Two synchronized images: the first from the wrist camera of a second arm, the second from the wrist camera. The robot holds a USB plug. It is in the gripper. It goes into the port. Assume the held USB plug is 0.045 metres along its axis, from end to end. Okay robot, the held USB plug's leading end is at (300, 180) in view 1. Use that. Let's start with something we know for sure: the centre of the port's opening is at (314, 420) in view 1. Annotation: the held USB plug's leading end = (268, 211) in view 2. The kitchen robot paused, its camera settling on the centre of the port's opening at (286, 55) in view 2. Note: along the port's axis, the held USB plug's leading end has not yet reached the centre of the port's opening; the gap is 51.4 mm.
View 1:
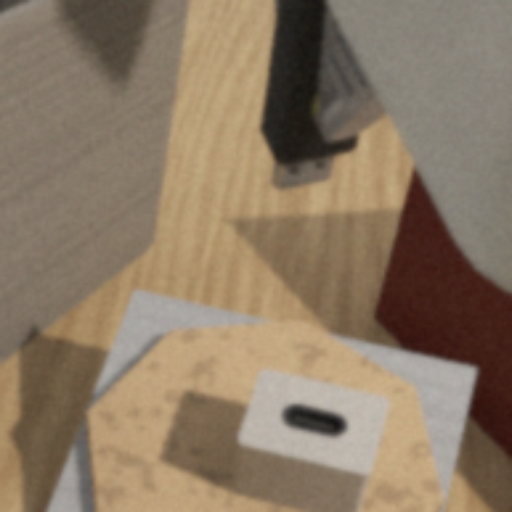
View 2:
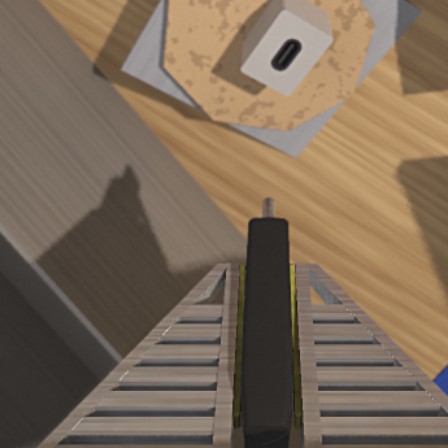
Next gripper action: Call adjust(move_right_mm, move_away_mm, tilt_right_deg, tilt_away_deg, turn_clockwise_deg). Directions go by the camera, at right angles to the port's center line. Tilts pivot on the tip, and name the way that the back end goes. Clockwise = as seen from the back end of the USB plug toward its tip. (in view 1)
adjust(8.5, -0.8, -1, -1, 33)
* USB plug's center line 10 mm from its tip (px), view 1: (311, 122)
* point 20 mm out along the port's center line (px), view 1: (331, 343)
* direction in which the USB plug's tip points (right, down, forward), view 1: [0.02, 0.51, 0.86]
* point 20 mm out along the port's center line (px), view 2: (288, 96)
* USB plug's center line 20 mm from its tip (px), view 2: (267, 293)
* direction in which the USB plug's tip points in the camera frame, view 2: [0.01, -0.55, 0.84]
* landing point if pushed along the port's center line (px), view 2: (268, 77)
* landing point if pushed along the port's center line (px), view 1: (263, 408)
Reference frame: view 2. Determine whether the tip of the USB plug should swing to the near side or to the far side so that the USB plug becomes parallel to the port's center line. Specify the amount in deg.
near side, 1°
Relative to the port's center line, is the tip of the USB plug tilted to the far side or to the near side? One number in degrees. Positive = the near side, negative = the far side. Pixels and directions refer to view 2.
-1
